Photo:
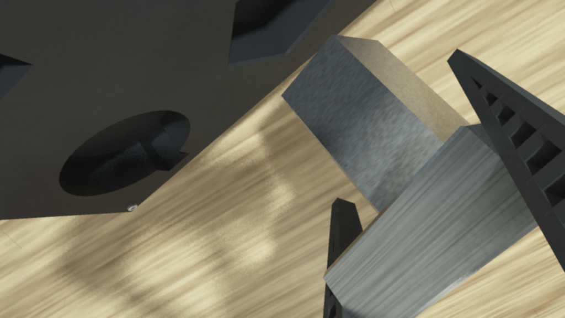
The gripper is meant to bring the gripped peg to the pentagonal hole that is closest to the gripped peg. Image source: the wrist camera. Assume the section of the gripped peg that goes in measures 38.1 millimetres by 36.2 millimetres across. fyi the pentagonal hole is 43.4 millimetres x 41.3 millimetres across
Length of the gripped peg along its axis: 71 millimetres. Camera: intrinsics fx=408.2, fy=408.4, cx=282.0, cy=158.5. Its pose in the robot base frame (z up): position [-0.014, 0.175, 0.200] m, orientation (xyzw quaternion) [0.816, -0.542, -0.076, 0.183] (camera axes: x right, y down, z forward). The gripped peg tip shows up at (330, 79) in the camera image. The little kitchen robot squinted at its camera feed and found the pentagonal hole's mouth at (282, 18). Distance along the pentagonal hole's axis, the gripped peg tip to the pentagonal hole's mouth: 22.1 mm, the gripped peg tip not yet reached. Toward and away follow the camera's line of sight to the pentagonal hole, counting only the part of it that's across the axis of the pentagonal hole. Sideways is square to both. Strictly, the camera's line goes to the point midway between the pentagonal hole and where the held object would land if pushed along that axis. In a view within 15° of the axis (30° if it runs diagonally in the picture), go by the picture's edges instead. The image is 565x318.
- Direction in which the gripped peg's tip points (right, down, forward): [-0.54, -0.71, 0.44]
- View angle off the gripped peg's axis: 60 degrees
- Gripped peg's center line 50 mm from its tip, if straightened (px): (429, 201)
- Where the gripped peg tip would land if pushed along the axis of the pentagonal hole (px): (291, 32)
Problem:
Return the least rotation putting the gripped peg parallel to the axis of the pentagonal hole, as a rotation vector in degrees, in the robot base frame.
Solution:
[9, -7, -3]
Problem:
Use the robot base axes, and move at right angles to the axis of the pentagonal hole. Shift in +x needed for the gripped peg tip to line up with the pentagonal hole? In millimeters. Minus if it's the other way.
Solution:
3
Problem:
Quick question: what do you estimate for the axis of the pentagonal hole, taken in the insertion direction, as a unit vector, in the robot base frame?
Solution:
[0.36, 0.74, -0.57]
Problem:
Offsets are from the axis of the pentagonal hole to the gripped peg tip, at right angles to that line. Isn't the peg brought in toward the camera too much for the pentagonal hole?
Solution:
No
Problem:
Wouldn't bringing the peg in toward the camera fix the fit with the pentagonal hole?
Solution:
Yes
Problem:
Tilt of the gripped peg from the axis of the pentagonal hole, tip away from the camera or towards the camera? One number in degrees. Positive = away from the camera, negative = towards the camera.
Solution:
11
